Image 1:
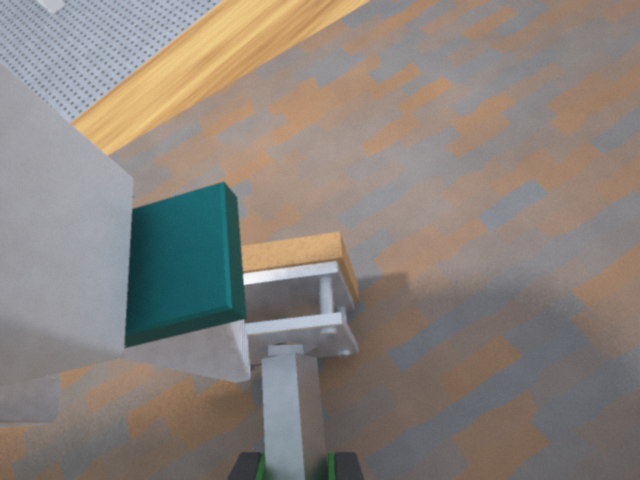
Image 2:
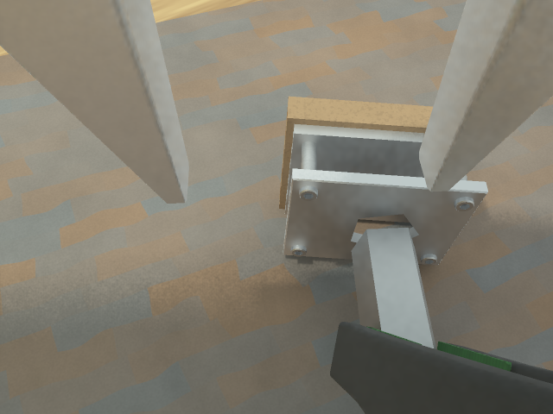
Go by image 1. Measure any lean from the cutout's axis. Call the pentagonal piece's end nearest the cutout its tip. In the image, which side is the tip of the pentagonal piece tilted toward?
Left
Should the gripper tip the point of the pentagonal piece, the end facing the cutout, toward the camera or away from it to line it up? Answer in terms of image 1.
Toward the camera
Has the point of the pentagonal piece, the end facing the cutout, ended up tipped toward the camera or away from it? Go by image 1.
Away from it
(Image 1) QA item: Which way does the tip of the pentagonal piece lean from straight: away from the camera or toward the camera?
The tip leans 3° away from the camera.
